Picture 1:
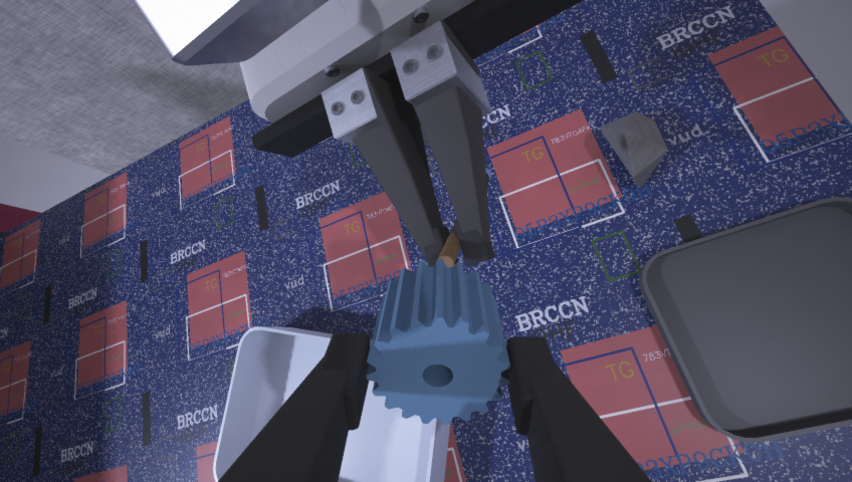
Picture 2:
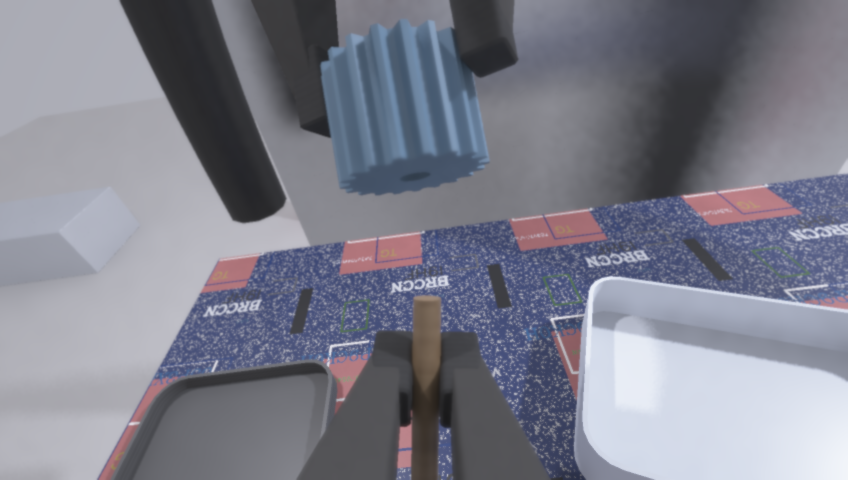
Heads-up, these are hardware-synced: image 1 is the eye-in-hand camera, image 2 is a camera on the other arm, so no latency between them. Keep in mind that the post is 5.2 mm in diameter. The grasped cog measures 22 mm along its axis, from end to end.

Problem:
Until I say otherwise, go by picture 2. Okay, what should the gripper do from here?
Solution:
Swing the grasped cog's tail end 11° right and 6° towards the camera, pivoting on its leading end. Shift the grasped cog 2.6 mm right and 1.5 mm towards the camera. Then guide it straight on.
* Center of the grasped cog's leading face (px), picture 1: [438, 309]
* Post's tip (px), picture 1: [445, 263]
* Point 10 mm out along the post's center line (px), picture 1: [438, 280]
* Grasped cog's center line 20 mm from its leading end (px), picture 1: [437, 369]
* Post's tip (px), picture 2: [427, 298]
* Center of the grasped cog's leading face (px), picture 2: [414, 176]
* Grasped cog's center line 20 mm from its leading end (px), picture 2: [397, 76]
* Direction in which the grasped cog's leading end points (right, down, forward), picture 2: [0.17, 0.98, -0.06]
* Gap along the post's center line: 22.8 mm
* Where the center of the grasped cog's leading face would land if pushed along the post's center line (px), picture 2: [413, 296]
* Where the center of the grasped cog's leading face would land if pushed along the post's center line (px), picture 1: [455, 264]
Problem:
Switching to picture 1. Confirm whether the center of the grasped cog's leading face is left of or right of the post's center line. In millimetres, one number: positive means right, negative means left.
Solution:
2.9
